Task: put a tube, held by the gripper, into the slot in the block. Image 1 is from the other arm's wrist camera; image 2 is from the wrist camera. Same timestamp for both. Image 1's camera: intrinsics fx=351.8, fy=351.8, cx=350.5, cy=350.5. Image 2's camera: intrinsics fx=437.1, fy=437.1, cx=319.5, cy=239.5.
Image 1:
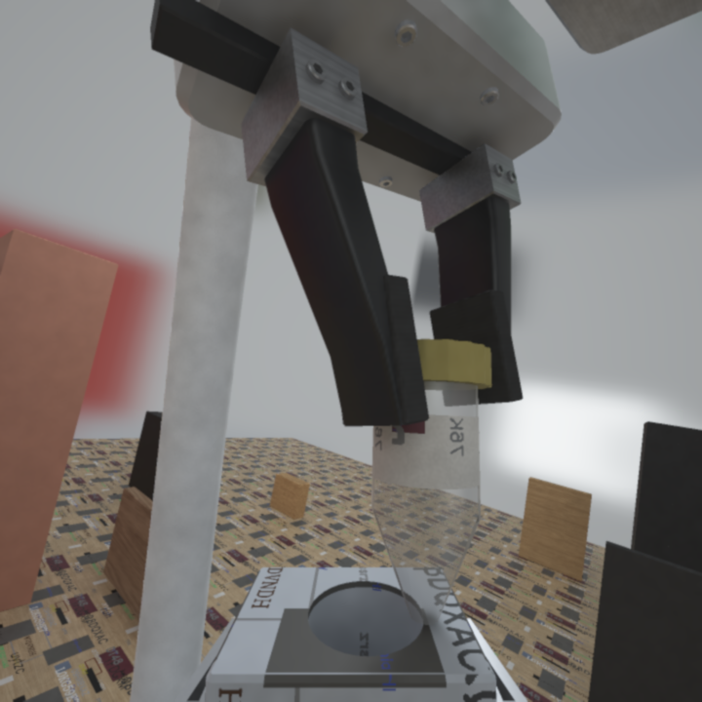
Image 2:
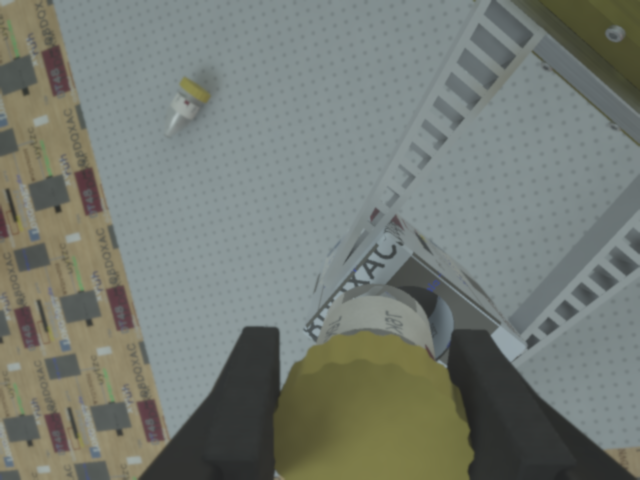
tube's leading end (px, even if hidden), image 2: [378, 296]
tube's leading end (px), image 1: [424, 616]
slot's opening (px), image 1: [365, 612]
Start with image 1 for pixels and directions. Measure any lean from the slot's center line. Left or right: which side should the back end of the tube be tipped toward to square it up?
Left
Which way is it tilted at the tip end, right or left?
left
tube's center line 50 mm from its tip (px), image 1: [424, 414]
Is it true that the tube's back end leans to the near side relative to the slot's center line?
no
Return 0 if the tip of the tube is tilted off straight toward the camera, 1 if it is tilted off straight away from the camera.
0
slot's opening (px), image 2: [408, 329]
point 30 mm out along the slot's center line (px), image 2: [421, 379]
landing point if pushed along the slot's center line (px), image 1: [424, 619]
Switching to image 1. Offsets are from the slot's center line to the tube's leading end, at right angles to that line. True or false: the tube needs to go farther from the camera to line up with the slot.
True
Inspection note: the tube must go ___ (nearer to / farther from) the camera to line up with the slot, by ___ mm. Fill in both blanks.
Farther from, 1 mm
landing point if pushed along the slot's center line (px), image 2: [378, 295]
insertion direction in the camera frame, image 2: [0.08, -0.23, 0.97]
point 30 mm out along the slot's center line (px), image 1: [364, 492]
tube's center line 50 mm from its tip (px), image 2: [371, 389]
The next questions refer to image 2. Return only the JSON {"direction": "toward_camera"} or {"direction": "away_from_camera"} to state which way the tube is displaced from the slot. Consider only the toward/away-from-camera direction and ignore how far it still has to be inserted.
{"direction": "toward_camera"}
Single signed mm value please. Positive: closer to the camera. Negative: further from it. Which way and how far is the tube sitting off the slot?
13
